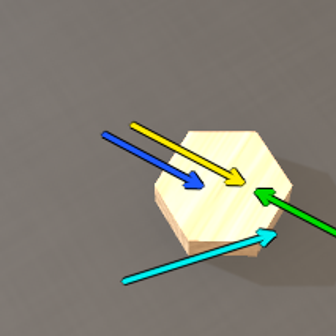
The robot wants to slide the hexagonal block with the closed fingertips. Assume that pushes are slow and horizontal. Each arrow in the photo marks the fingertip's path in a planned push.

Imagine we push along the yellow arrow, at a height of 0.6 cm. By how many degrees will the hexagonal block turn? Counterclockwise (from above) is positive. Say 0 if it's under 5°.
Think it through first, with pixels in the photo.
The push goes from (132, 125) to (241, 182).
In the photo, it goes mostly right.
The center of mass is at (222, 193).
The push's line passes above the center of mass.
Pushing right, above the center of mass, turns it clockwise.
Answer: -37
